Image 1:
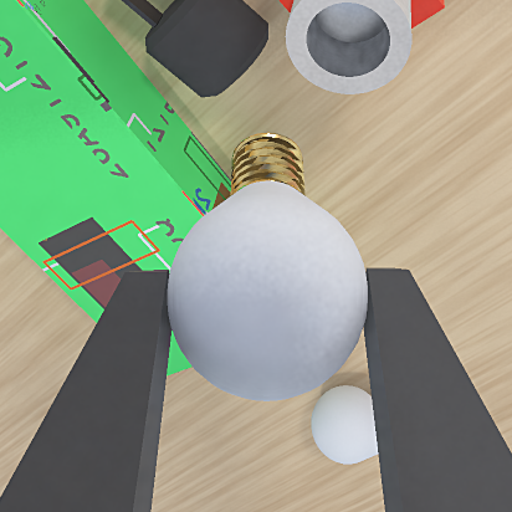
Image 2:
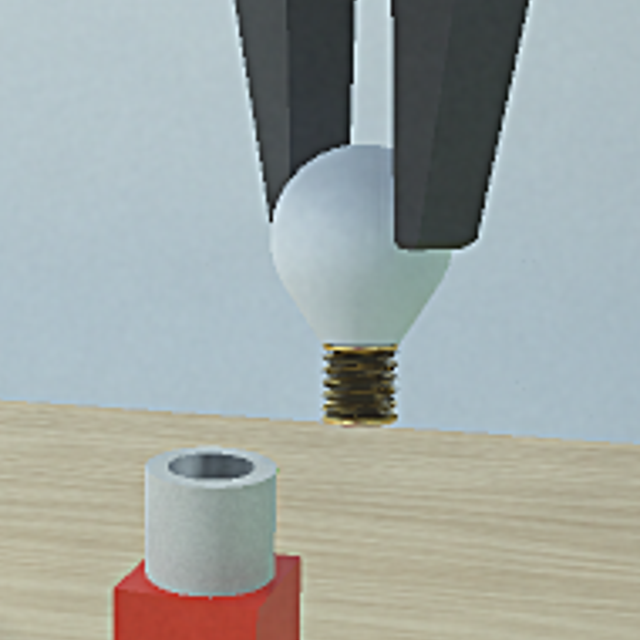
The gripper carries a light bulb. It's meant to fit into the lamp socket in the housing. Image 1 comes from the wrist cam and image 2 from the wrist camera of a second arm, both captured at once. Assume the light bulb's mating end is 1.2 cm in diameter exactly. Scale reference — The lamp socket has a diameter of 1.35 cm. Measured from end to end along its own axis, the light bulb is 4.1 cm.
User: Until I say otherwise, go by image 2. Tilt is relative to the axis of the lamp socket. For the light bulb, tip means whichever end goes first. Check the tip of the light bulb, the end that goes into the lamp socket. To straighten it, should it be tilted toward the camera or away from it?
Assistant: Away from it

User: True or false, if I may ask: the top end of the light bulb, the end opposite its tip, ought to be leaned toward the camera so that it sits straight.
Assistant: True

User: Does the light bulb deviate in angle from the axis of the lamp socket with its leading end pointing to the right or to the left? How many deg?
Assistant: 1.3° right
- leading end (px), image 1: (267, 158)
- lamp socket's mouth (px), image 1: (348, 40)
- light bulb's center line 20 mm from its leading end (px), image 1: (267, 249)
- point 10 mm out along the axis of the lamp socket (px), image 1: (344, 72)
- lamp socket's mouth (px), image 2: (211, 466)
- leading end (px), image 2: (359, 421)
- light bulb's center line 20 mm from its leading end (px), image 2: (361, 289)
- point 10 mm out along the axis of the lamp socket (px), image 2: (212, 404)
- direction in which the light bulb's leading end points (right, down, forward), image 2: [0.00, 0.99, 0.16]
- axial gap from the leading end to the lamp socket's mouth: 7.8 mm
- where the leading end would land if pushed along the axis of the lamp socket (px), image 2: (357, 470)
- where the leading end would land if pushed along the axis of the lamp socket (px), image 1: (274, 131)

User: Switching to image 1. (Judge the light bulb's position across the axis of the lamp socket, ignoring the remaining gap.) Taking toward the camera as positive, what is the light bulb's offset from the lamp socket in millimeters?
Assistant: -20.4 mm

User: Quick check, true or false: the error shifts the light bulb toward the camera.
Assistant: False
